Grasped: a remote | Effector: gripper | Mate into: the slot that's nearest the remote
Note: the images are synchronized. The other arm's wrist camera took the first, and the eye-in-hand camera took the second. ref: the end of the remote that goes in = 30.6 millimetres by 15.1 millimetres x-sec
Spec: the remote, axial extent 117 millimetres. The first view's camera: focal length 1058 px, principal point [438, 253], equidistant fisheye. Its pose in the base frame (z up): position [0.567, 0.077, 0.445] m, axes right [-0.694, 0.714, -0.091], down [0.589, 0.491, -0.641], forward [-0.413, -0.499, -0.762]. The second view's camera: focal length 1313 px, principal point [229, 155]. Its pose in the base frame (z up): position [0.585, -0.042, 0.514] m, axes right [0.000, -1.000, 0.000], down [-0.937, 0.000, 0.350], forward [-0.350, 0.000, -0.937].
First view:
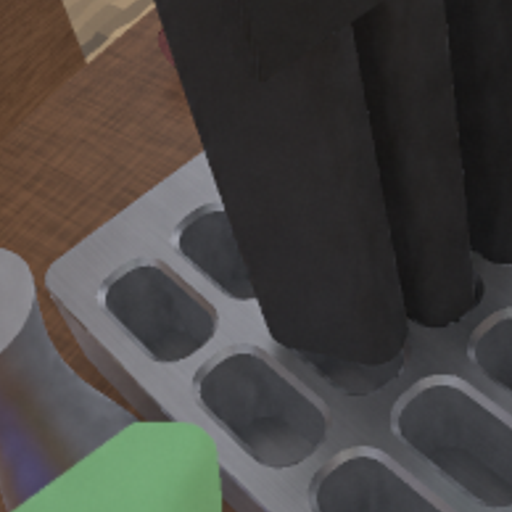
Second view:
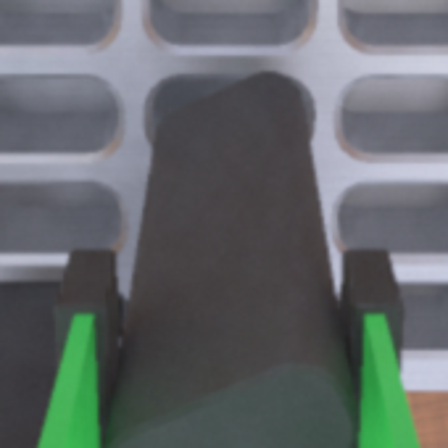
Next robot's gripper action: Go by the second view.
Turn the remote 26° clockwise, as seen from its rear end. Then push it straight in.

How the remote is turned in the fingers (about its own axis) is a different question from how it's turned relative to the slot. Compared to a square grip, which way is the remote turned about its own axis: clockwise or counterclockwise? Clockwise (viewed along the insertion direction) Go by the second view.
Counterclockwise
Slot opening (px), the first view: [338, 336]
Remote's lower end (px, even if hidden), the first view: [337, 329]
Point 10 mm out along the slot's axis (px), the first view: [330, 308]
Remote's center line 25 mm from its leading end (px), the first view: [317, 254]
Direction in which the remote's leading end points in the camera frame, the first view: [0.09, 0.64, 0.76]
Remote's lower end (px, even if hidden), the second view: [229, 124]
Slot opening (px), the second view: [229, 119]
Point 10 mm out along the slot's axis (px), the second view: [229, 135]
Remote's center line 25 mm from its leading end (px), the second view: [229, 169]
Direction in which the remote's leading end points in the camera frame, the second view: [0.00, -0.35, 0.94]
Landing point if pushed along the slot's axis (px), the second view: [229, 120]
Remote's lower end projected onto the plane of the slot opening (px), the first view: [339, 335]
